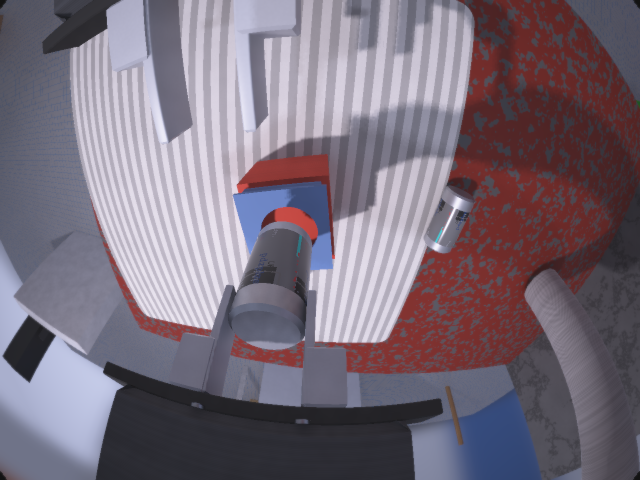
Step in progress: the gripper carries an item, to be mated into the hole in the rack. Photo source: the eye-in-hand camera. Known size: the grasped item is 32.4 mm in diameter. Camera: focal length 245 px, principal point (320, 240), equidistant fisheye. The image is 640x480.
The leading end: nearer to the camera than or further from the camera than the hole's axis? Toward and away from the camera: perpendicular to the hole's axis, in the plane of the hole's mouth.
Nearer

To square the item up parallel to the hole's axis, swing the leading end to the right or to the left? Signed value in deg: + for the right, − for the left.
0

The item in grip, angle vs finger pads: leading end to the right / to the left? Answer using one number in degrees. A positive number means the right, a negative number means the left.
0
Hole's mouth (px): (288, 232)
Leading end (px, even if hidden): (284, 243)
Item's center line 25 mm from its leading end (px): (278, 272)
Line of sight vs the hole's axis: 33°
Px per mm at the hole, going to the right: 1.5
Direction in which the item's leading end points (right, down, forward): [0.02, -0.57, 0.82]
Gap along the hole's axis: 22 mm
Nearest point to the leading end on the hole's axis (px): (284, 252)
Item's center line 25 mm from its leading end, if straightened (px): (278, 271)
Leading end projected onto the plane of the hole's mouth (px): (289, 224)
